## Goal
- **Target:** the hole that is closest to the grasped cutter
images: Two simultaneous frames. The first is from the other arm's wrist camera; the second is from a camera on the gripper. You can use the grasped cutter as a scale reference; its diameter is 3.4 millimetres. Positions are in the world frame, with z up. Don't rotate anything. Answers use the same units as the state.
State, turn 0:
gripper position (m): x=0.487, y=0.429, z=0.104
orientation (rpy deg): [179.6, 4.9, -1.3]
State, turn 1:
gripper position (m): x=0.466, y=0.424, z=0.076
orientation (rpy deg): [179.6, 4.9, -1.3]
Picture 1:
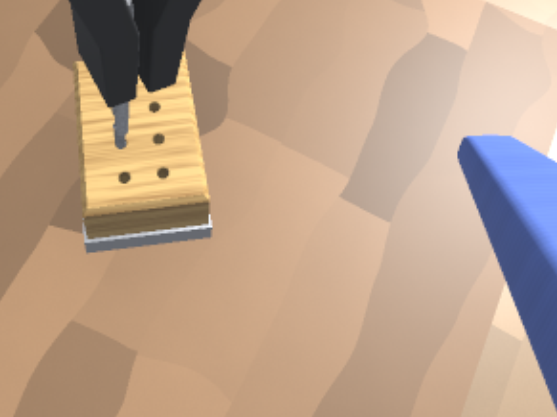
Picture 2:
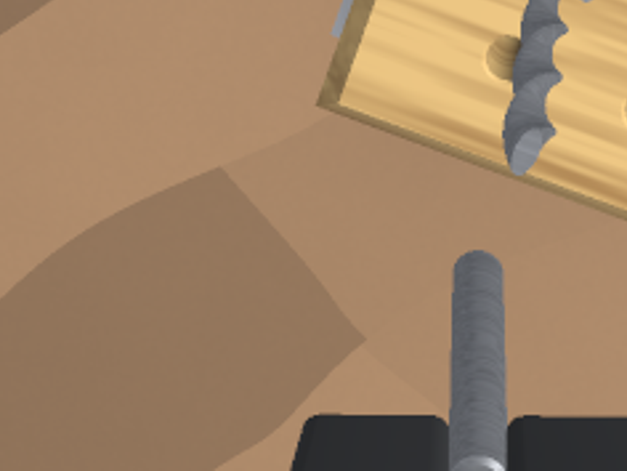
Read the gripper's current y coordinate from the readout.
0.424 m
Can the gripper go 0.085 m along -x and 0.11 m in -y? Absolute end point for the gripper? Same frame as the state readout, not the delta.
x=0.381, y=0.314, z=0.076
